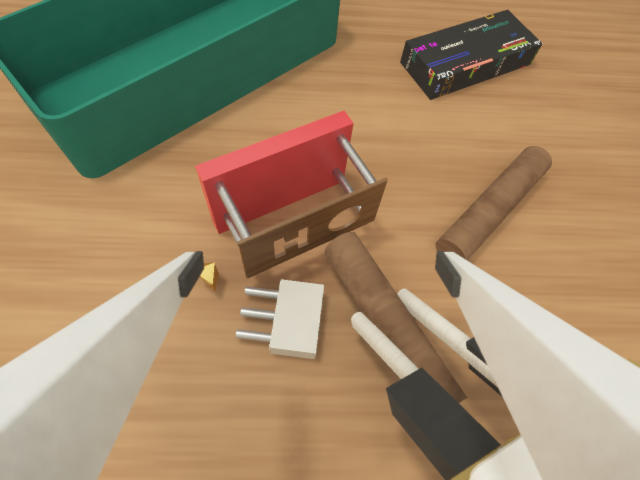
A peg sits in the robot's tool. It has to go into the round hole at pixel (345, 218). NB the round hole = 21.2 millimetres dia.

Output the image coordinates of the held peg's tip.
[340, 243]
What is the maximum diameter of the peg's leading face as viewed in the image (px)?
37
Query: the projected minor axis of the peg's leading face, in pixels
15
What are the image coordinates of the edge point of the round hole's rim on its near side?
[341, 211]
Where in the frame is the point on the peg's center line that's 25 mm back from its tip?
[364, 280]
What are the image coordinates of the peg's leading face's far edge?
[344, 249]
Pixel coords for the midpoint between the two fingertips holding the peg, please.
[380, 307]
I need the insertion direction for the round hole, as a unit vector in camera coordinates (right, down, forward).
[-0.48, -0.79, 0.38]
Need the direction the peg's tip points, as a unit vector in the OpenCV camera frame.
[-0.48, -0.76, 0.44]
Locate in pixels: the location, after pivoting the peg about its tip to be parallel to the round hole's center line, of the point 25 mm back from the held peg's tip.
[364, 281]
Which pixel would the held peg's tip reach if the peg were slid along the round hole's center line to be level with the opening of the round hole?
[333, 232]
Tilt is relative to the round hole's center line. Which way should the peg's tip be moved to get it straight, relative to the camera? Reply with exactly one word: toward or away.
toward
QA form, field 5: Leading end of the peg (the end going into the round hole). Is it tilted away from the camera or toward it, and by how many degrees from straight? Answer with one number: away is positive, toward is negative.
4°
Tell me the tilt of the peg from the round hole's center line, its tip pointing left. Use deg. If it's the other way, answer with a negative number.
1
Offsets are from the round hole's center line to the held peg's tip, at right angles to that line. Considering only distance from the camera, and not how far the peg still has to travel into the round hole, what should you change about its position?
Move it closer to the camera
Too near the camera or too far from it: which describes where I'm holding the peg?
Too far from it.
